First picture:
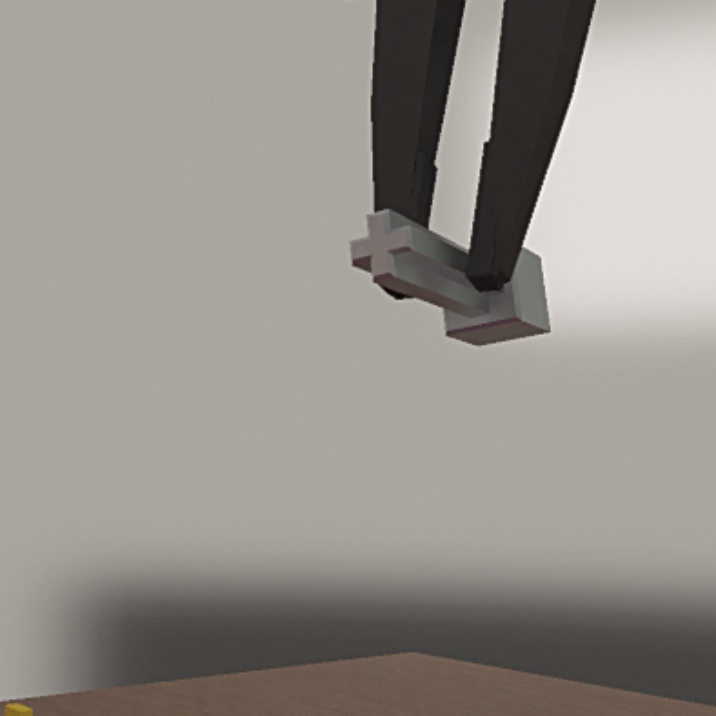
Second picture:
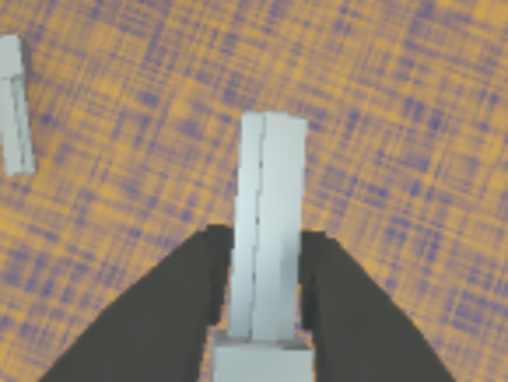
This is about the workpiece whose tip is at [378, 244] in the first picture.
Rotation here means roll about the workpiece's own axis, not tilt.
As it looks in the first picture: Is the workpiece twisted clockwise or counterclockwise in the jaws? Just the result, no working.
counterclockwise

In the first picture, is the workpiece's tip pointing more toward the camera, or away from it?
toward

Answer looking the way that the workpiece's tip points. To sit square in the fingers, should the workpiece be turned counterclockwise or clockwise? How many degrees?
7° counterclockwise

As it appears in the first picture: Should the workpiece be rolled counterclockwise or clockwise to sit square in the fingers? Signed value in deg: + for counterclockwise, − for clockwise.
-7
